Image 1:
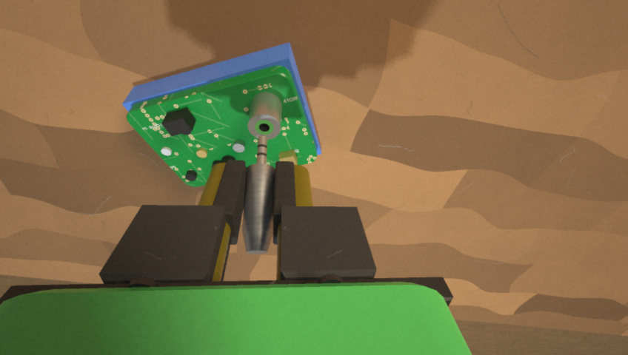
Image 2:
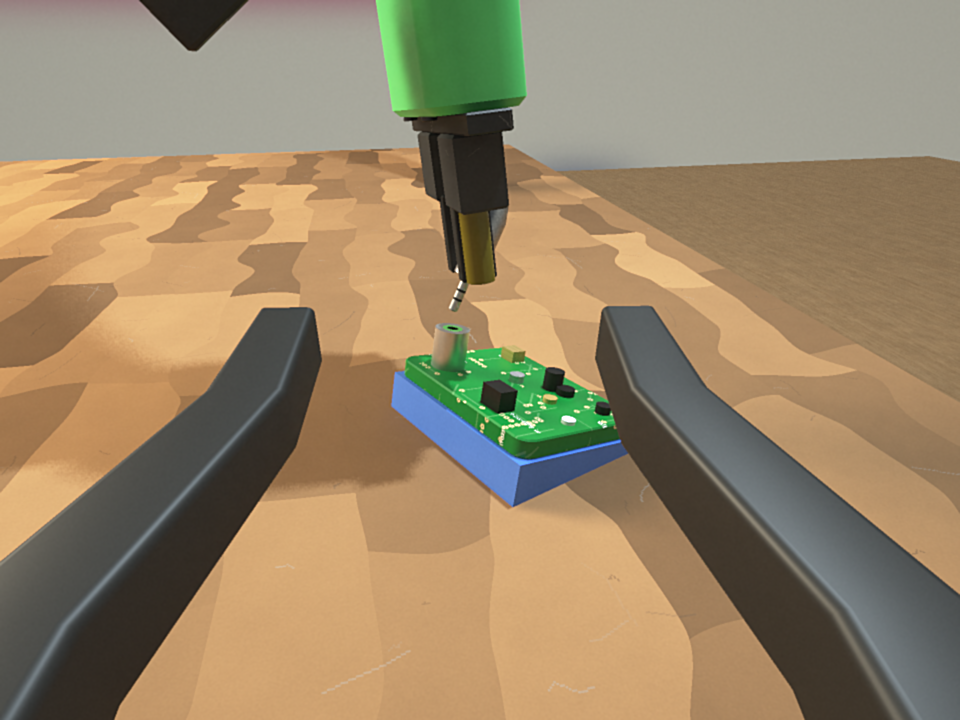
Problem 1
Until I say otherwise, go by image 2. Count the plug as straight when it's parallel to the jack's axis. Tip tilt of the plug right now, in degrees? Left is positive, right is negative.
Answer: +16°
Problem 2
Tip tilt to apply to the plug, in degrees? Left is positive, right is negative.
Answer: -16°
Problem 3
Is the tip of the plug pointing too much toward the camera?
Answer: Yes
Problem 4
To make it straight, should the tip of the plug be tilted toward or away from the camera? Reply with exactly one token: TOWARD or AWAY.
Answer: AWAY
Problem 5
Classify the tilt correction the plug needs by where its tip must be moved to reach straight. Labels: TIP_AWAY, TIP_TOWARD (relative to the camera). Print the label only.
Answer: TIP_AWAY
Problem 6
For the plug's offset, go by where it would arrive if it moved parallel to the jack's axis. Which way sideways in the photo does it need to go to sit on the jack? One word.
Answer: right
